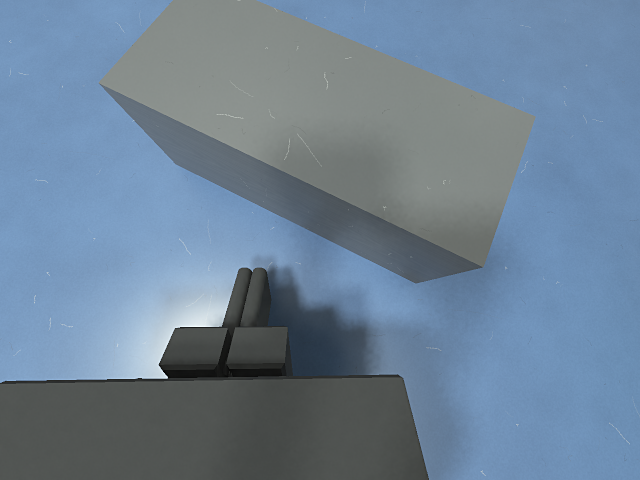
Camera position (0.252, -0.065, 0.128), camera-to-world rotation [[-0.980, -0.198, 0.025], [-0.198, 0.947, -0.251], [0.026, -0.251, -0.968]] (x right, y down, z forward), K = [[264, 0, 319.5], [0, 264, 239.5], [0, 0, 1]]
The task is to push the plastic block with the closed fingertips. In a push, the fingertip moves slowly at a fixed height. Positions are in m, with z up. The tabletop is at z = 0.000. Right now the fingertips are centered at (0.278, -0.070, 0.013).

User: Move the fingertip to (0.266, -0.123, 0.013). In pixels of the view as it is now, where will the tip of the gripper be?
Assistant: (307, 180)

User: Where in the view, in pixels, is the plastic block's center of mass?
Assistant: (317, 145)

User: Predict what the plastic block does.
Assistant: It slides along with almost no turn.
